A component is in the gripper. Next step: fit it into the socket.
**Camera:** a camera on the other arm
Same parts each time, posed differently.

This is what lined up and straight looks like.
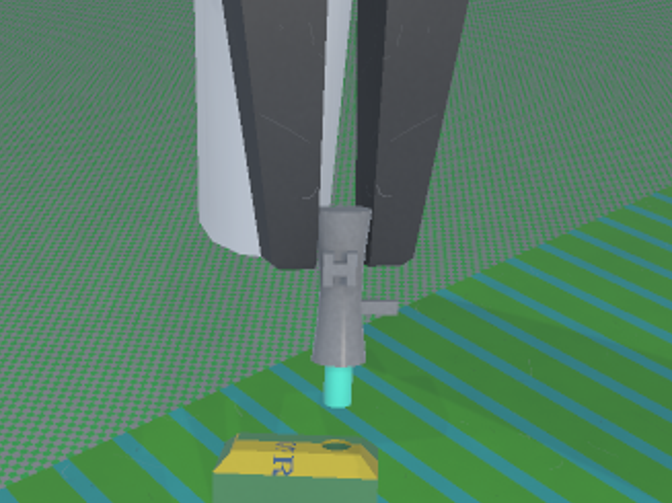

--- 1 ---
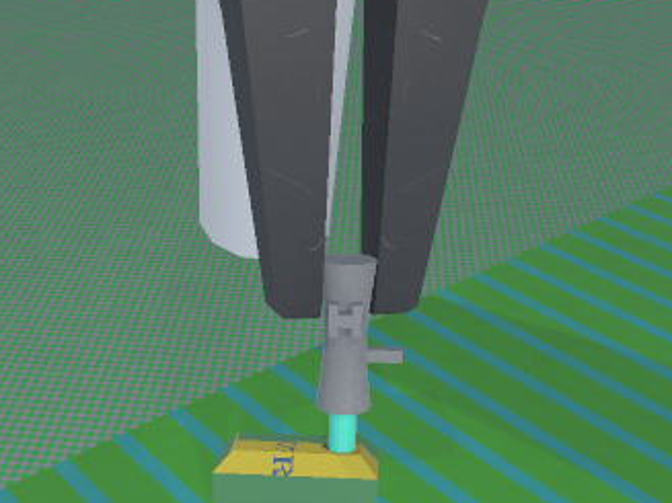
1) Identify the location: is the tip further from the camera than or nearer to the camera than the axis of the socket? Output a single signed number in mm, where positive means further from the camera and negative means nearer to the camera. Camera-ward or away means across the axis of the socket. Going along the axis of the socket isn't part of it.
-1.7
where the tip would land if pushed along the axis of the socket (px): (341, 449)

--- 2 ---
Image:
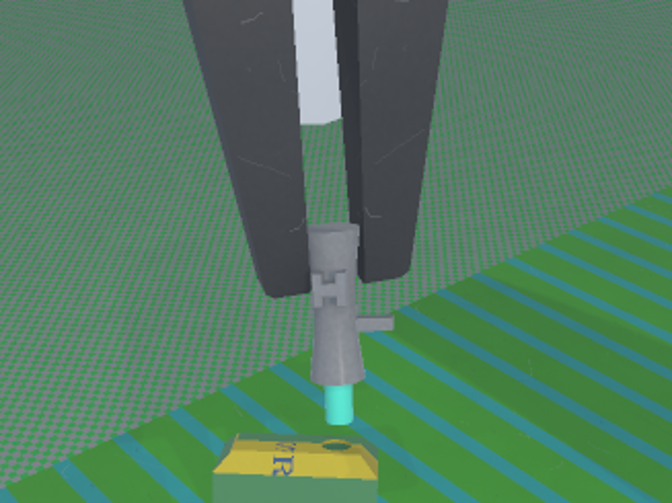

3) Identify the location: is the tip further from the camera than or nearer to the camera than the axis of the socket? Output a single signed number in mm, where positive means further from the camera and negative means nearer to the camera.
-1.3
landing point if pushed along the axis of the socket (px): (338, 448)

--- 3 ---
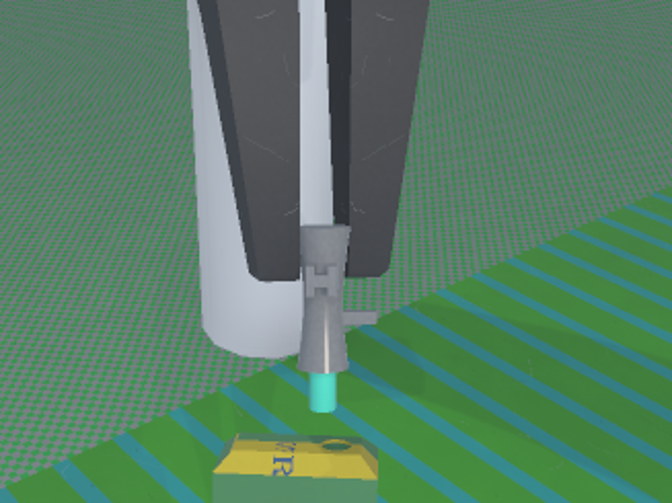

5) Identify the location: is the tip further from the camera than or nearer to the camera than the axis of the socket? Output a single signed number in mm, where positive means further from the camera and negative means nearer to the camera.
+7.3
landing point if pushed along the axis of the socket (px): (322, 427)

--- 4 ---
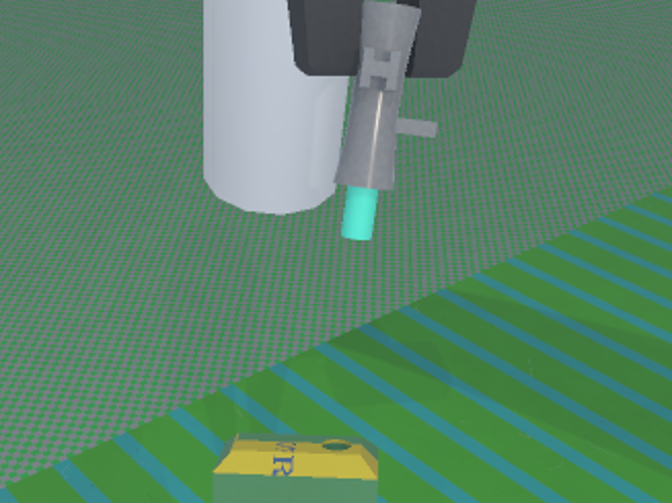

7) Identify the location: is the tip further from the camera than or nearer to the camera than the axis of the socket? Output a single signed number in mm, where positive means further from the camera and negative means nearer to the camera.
-4.8
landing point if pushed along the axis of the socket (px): (348, 457)

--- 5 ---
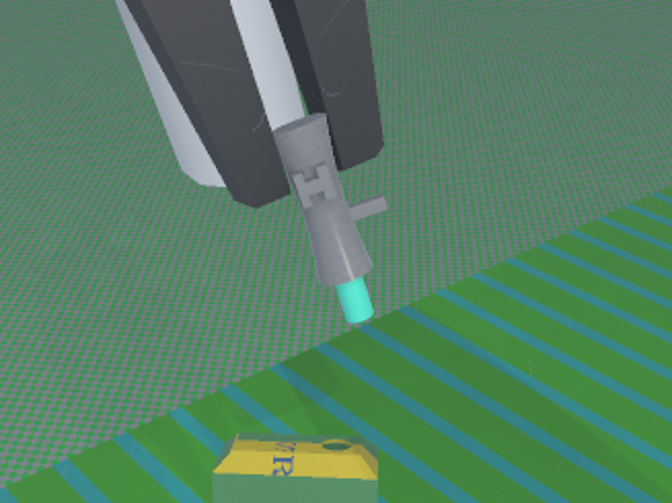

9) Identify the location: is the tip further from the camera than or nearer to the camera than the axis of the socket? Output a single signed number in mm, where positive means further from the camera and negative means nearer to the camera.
+0.9
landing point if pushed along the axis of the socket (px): (355, 443)
